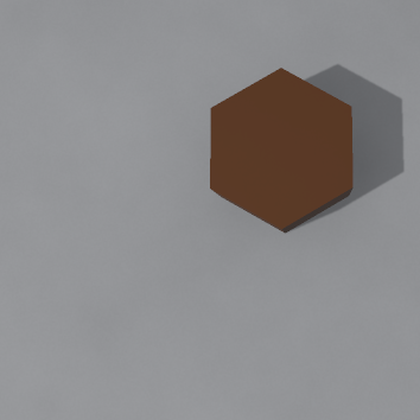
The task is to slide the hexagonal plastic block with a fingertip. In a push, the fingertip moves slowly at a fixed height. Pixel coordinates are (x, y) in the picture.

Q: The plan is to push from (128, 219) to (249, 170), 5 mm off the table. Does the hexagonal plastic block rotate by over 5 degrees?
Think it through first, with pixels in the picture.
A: In the picture, it goes mostly right.
The center of mass is at (283, 154).
The push's line passes through the center of mass.
Pushing right, through the center of mass, slides it with almost no turn.
Answer: No
